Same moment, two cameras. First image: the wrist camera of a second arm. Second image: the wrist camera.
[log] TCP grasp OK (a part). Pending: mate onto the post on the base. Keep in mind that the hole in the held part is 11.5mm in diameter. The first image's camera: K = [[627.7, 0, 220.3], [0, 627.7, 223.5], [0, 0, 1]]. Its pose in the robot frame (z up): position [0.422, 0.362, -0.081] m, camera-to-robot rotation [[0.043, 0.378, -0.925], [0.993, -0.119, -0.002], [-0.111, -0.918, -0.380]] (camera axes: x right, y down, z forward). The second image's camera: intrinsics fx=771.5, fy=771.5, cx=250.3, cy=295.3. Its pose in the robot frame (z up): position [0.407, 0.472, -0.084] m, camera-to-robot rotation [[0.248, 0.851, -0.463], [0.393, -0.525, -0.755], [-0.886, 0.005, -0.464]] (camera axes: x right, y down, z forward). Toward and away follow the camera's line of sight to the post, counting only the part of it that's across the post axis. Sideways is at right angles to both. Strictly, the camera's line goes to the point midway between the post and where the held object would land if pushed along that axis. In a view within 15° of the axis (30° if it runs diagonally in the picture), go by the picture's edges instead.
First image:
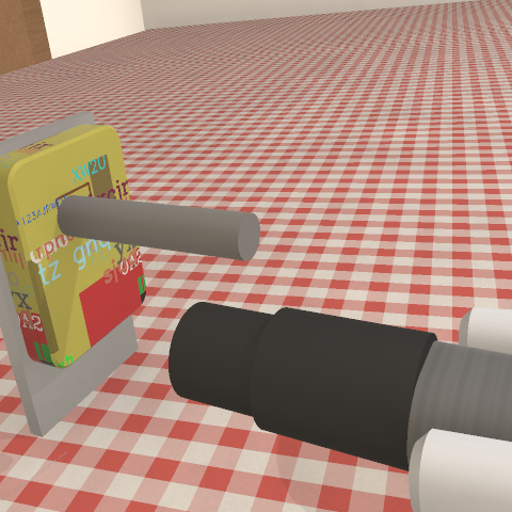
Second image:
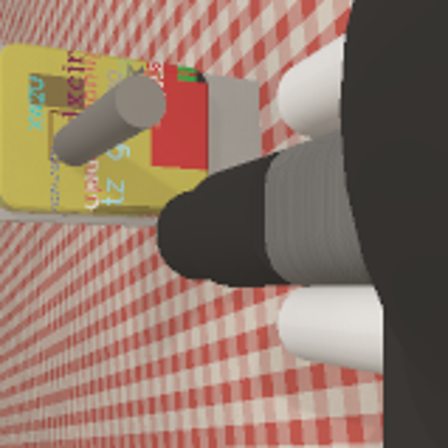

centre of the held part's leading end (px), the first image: (194, 349)
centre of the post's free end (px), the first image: (249, 236)
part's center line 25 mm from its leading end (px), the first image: (317, 377)
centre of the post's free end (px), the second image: (140, 101)
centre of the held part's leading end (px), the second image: (197, 235)
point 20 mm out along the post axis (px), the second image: (179, 75)
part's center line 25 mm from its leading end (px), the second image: (254, 225)
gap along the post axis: 0.2 mm
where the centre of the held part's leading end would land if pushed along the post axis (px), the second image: (197, 235)
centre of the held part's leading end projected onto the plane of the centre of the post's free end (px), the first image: (193, 349)
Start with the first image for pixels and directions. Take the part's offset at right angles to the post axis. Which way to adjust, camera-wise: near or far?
Far.
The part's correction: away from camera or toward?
Away from the camera.
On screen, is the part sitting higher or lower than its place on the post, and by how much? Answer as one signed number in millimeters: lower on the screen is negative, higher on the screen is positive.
-24.3 mm
